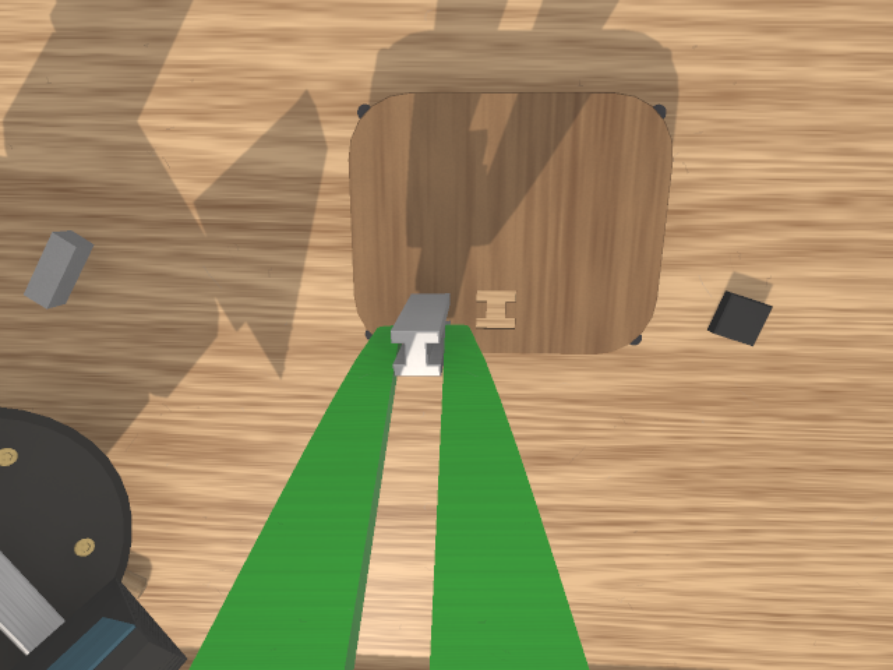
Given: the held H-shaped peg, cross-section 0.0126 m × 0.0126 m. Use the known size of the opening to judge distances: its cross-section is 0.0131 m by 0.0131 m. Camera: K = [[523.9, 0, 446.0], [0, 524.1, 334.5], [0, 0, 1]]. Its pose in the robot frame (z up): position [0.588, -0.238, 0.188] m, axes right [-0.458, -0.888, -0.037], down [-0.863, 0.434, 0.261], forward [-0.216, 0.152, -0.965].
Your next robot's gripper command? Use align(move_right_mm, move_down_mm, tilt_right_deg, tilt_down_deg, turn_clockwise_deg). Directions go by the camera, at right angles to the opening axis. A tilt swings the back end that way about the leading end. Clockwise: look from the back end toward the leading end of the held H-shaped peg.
align(21.4, -0.1, 2, -4, 2)
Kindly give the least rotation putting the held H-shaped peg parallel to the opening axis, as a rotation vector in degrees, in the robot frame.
[4, 2, 0]
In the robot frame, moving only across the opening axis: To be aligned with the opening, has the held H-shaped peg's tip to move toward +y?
No
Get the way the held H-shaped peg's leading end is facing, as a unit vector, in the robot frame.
[0.04, -0.07, -1.00]
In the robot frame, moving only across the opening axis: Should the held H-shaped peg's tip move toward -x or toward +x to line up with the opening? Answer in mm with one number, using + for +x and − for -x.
-9.7
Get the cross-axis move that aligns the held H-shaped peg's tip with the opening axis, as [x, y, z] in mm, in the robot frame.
[-9.7, -19.1, 0.0]
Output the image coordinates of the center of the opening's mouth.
(496, 310)
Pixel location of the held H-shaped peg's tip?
(431, 311)
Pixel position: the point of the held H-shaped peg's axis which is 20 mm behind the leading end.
(424, 331)
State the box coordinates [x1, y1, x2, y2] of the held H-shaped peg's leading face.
[413, 294, 449, 329]
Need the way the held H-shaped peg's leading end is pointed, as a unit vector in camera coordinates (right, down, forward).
[0.08, -0.32, 0.94]
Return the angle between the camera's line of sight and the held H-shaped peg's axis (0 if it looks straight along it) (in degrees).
17.5
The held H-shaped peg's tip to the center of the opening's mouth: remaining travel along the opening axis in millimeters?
Hard to tell from nearly end-on: probably 0 to 19 mm. A look from the side would help.
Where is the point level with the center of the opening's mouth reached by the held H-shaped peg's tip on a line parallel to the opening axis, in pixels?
(432, 310)
